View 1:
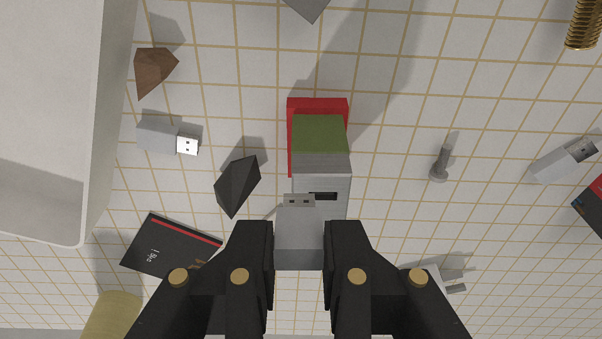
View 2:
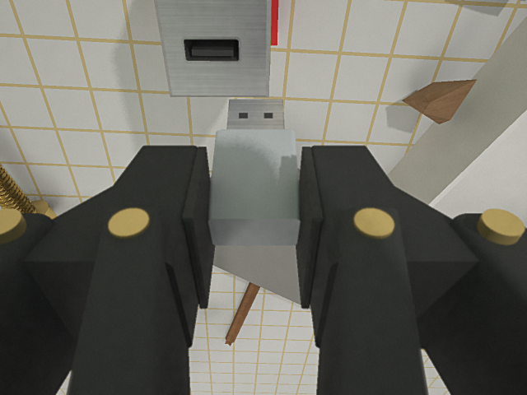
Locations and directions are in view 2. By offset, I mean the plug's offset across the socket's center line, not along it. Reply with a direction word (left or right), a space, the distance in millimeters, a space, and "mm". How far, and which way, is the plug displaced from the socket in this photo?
right 11.6 mm

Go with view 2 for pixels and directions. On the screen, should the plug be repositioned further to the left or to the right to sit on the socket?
It should be repositioned further to the left.

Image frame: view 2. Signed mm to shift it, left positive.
11.6 mm

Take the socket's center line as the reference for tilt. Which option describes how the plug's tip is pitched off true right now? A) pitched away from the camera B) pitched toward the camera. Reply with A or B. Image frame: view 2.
B

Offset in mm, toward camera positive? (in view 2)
-7.1 mm

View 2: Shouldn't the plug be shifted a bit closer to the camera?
Yes

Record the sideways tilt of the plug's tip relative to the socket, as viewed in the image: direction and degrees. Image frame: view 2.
Left, 2°

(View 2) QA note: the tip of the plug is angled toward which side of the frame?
Left

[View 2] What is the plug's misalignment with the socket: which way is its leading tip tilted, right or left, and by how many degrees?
Left, 2 degrees
